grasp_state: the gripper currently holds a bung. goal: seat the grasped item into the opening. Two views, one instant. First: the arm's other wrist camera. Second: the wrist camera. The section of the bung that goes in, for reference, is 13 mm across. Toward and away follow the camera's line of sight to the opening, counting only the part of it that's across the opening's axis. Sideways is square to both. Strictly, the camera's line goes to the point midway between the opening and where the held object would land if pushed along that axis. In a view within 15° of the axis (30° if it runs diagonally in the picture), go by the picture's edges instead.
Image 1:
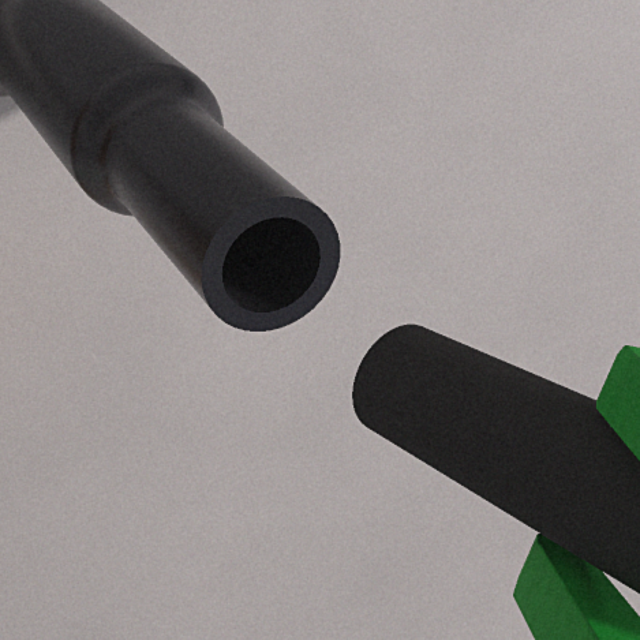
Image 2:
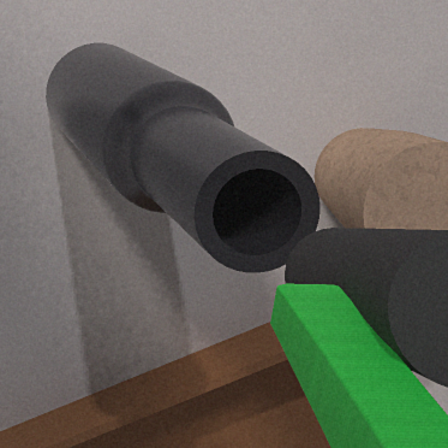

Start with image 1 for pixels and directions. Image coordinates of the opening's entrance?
[271, 265]
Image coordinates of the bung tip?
[396, 378]
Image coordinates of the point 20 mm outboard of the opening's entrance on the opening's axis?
[342, 337]
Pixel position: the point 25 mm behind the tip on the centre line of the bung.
[600, 483]
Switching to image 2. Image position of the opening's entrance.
[257, 212]
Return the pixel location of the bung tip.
[336, 277]
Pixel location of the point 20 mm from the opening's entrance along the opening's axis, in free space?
[308, 250]
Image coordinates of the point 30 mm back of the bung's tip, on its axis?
[425, 299]
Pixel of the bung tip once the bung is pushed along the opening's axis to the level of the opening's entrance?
[249, 212]
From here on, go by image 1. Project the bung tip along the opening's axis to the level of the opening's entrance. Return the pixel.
[274, 257]
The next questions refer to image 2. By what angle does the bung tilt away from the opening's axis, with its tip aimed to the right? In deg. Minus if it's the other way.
7
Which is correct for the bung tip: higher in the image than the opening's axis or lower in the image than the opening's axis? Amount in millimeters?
0.0 mm
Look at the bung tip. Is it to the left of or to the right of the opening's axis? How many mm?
Left, 1.2 mm
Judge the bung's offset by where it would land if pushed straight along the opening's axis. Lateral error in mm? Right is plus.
-1.2 mm
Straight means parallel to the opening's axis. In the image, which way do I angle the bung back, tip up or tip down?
Tip up
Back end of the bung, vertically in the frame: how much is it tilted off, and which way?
14°, up
